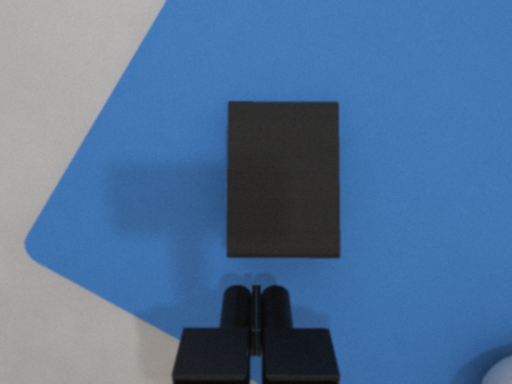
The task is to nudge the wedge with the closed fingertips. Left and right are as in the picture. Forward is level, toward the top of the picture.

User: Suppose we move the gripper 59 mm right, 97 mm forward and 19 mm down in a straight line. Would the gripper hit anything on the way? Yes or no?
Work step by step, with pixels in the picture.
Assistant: Path of the gripper's tip: (256, 297) to (411, 62)
Height above the table: 27 mm to 8 mm
After 21 mm, a finger hits the wedge at (284, 257).
Answer: Yes
